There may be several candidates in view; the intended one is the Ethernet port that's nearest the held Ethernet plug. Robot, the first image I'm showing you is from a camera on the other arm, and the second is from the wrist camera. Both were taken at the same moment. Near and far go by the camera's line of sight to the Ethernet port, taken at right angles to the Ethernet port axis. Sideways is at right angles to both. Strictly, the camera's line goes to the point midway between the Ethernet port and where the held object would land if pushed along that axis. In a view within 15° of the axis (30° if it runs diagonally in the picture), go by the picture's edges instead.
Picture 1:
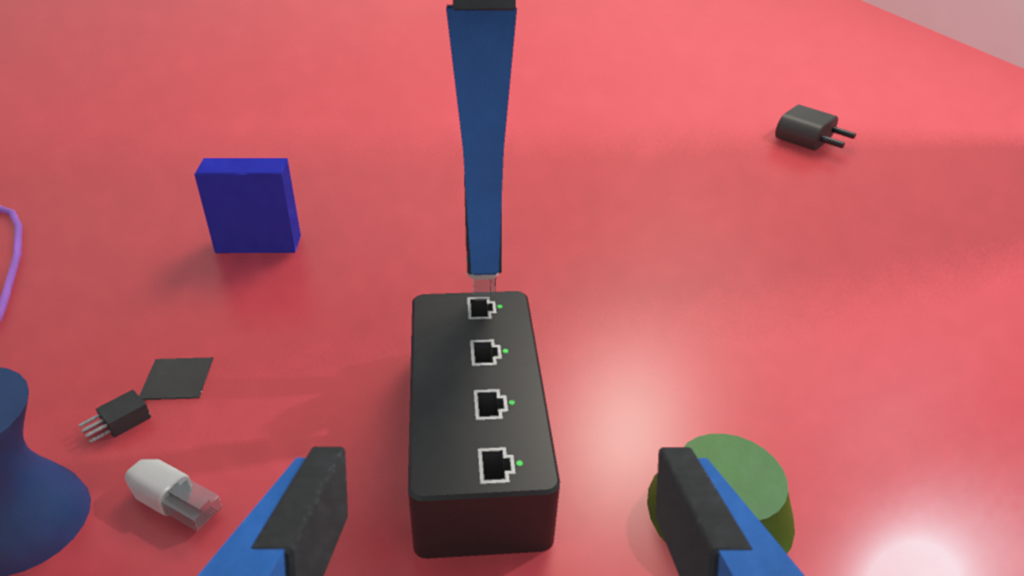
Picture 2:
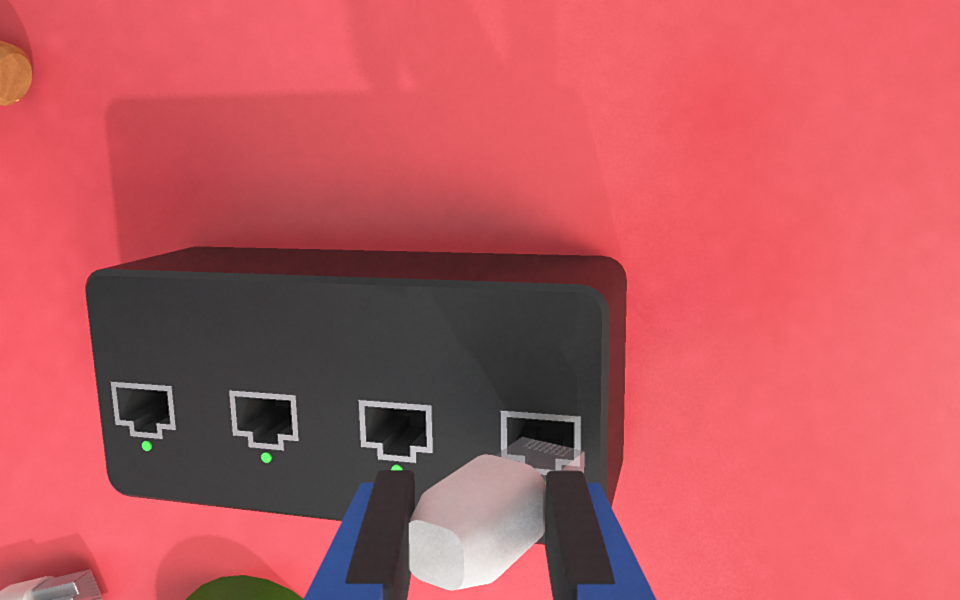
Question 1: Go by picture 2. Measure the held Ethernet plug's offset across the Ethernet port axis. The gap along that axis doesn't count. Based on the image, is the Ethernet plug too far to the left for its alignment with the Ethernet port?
No
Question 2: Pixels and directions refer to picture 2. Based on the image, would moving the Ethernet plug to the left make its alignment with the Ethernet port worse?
No
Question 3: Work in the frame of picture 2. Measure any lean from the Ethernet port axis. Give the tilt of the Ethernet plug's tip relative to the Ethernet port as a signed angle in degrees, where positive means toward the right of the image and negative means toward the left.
+15°
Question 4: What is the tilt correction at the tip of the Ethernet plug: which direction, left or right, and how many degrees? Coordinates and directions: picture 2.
Left, 15°
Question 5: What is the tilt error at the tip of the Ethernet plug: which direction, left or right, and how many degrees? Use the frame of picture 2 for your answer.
Right, 15°
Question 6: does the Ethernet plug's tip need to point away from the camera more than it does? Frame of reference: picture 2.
yes
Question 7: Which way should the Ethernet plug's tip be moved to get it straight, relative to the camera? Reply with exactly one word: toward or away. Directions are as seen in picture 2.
away
